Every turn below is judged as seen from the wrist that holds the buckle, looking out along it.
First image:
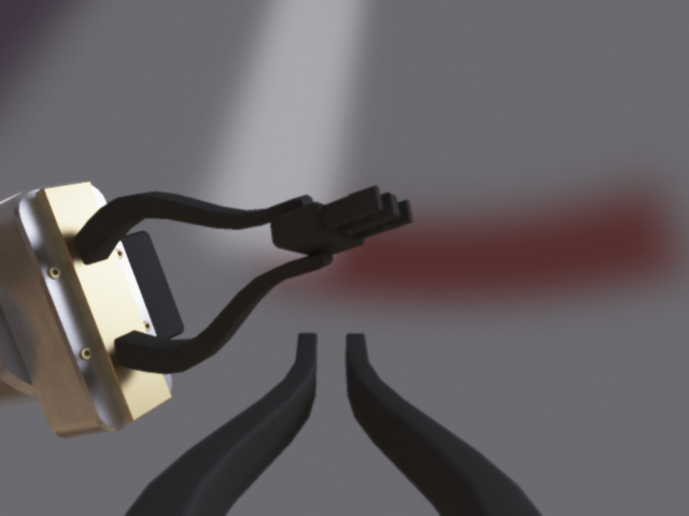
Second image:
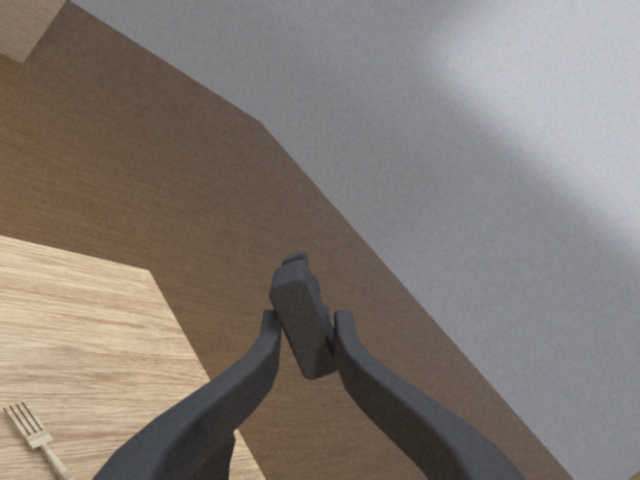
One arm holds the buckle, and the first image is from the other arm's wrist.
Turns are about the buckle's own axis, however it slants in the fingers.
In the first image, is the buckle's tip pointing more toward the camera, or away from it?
toward

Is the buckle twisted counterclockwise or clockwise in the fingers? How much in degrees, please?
22 degrees counterclockwise

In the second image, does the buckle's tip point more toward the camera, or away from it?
away
